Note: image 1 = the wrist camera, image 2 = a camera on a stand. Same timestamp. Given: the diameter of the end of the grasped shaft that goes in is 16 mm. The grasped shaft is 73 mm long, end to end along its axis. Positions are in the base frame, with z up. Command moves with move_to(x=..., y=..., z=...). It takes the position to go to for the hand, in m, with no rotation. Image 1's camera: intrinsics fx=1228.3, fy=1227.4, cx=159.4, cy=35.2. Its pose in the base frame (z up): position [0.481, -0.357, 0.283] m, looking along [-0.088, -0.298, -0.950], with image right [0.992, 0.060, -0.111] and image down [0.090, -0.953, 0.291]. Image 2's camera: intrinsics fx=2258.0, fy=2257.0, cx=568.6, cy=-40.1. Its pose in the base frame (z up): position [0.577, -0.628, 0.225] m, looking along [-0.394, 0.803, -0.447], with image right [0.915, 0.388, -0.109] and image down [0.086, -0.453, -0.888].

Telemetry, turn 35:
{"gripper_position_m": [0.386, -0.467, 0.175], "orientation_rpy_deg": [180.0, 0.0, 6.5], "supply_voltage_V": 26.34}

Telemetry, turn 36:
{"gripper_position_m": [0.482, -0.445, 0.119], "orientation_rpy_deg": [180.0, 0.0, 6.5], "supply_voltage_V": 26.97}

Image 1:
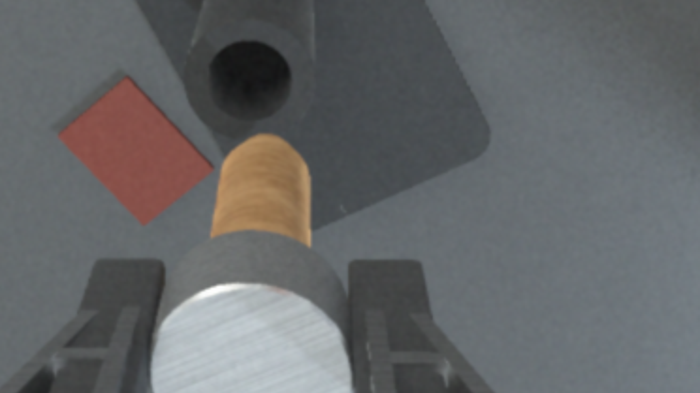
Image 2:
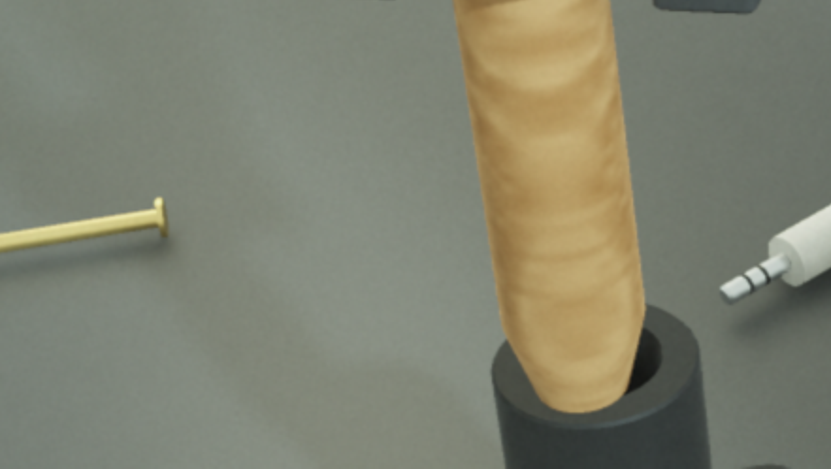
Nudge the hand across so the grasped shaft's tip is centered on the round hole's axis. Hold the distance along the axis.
move_to(x=0.477, y=-0.432, z=0.119)

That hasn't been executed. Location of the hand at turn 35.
[0.386, -0.467, 0.175]

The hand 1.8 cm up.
move_to(x=0.482, y=-0.445, z=0.137)
